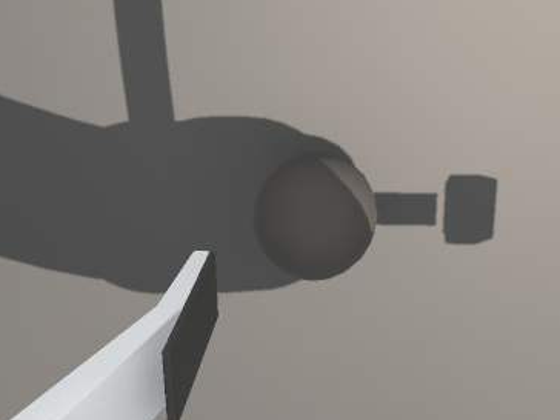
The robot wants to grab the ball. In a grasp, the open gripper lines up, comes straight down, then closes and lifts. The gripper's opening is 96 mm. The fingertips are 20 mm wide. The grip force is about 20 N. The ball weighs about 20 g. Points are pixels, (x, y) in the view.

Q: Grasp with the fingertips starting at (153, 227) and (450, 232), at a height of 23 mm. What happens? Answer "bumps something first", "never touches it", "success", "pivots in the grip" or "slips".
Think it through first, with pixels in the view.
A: Way in: clear.
The fingers overlap it by 17 mm from their tips.
Width at the pads: 39 mm
Once gripped, the pads press on it about 10° from head-on.
Weight: about 20 g
Center of mass: (315, 213), 4 mm horizontally from the middle of where it's gripped
The pads can hold that.
Answer: success
